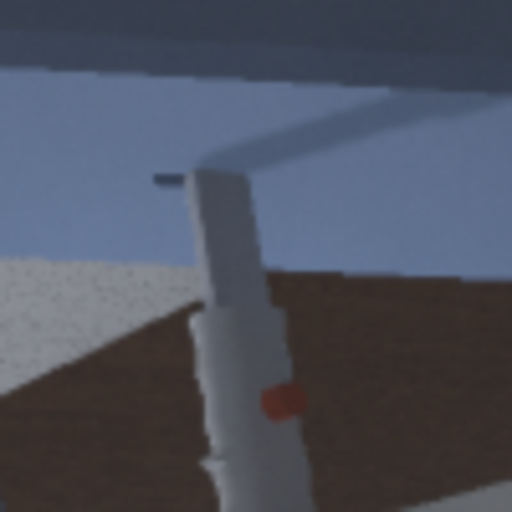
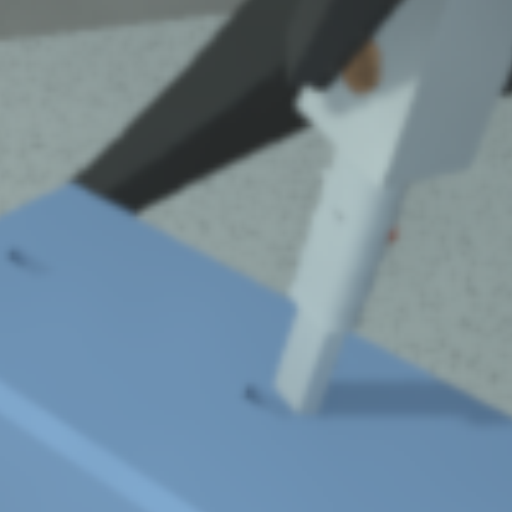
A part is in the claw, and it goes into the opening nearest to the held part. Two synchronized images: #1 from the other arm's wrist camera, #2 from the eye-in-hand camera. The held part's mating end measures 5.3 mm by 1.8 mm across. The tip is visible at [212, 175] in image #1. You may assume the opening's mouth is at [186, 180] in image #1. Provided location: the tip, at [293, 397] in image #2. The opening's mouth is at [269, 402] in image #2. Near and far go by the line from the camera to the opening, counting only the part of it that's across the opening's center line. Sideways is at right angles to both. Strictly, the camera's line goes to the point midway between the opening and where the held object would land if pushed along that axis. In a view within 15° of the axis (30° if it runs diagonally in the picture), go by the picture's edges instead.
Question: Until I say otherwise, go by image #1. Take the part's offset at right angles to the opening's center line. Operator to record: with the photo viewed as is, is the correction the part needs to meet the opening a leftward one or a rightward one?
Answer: Leftward
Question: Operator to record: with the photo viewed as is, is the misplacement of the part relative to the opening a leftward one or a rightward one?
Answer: Rightward
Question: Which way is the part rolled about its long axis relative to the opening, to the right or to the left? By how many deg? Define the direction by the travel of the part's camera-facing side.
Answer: Can't tell exactly from this view: somewhere between 0° and 31° right. A closer look or another angle would help.
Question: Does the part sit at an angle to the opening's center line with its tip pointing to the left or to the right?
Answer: Left
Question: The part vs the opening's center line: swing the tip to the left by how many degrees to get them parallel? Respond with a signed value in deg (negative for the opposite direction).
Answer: -4
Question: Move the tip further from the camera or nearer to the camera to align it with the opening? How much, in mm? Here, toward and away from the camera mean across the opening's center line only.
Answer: 1.2 mm further
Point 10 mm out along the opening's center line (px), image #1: [196, 307]
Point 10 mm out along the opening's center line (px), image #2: [290, 311]
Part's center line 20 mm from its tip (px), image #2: [354, 217]
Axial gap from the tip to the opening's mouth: 0.4 mm
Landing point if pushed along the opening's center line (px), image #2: [292, 400]
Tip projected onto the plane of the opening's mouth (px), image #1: [212, 170]
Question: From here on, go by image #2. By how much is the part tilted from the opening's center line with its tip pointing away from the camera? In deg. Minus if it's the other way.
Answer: +5
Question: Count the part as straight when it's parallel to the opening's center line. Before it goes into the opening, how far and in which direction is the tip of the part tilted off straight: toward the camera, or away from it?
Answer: 5° away from the camera
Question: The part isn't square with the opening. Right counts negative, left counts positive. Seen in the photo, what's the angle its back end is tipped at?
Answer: -4°
